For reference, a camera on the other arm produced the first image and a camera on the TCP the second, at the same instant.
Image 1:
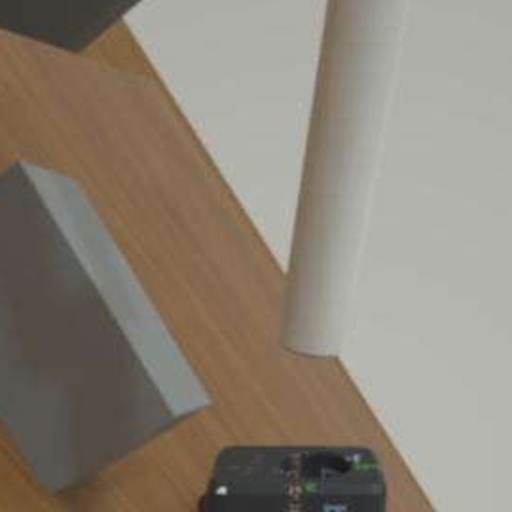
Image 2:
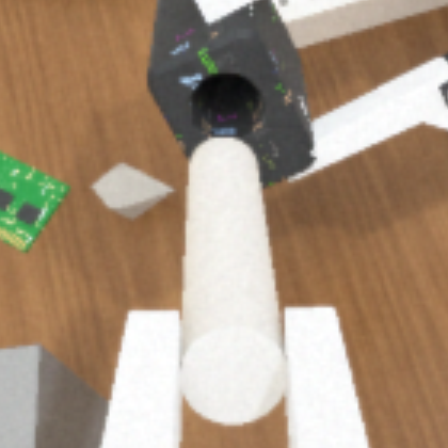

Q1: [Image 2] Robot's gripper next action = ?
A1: Tilt the grasped test tube's rear end 10 degrees further from the camera, pivoting on its tip. Move the grasped test tube 3 mm nearer to the camera. Then push it straight in.
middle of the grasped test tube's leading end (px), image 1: [309, 348]
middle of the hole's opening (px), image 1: [315, 463]
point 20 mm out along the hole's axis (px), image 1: [316, 388]
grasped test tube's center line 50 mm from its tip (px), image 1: [347, 124]
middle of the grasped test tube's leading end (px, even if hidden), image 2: [223, 168]
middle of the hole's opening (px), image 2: [226, 108]
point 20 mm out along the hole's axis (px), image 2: [226, 141]
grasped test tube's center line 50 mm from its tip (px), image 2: [227, 243]
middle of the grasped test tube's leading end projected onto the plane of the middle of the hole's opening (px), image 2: [222, 117]
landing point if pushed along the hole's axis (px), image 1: [307, 461]
